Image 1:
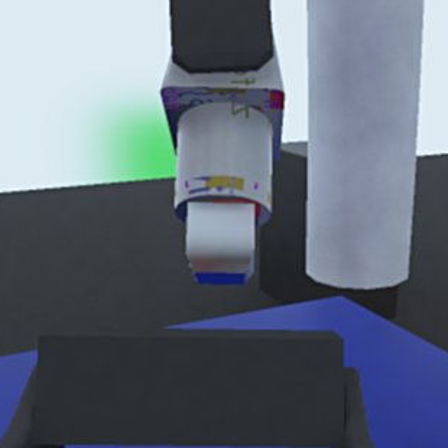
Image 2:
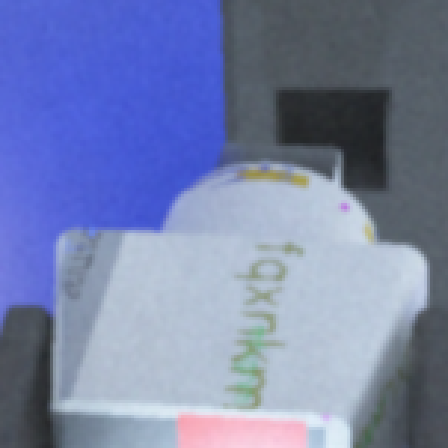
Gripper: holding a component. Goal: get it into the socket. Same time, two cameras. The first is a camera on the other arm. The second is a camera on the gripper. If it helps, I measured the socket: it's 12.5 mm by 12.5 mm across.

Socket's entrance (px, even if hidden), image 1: (215,337)
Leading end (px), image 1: (220,278)
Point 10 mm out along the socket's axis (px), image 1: (216,282)
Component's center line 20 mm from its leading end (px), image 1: (223,177)
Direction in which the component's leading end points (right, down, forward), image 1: [-0.02, 0.98, -0.19]
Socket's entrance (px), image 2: (332,140)
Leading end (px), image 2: (287,185)
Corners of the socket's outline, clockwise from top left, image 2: (275,89), (389,89), (387,190), (277,189)
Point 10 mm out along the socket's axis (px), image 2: (330,183)
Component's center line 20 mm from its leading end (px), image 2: (259,285)
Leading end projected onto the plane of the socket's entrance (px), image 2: (291,135)
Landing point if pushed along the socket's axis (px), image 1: (219,339)

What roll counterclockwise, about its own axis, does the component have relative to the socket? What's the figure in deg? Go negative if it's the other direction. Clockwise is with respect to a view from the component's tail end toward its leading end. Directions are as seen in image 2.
0

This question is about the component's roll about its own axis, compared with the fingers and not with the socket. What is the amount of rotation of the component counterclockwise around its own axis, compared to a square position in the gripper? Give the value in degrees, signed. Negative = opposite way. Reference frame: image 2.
0

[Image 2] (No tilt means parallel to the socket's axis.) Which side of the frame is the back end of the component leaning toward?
Left

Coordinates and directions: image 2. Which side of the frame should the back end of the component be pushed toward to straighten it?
Right
